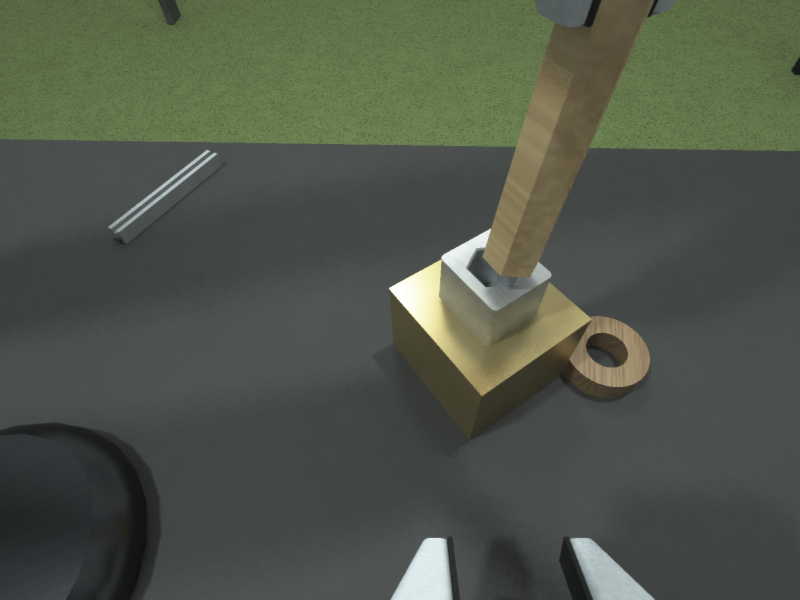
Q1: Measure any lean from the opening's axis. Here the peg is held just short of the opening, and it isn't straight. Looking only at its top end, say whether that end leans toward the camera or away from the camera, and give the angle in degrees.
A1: Away from the camera, 6°

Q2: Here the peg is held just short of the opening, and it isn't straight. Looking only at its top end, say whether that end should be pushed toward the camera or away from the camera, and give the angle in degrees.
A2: Toward the camera, 6°

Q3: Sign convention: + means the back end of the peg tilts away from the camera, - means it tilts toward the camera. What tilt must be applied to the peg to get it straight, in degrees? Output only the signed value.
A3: -6

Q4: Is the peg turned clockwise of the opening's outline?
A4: Yes.

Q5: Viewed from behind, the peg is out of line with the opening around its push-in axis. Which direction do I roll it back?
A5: Counterclockwise

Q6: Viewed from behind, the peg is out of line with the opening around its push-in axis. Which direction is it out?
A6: Clockwise

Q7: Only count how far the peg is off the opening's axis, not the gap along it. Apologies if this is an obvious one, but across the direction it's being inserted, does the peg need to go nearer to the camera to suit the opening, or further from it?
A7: further

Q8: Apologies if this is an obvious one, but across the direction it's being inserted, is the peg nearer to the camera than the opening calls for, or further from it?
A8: nearer

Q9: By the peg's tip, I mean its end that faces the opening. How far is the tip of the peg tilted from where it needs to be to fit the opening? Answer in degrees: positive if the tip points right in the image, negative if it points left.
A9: -5°

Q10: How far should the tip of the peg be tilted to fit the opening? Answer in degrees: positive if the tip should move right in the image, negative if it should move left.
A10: +5°

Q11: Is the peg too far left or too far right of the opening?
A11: right

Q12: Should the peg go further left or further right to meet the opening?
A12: left

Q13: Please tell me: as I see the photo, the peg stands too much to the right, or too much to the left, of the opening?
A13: Too much to the right
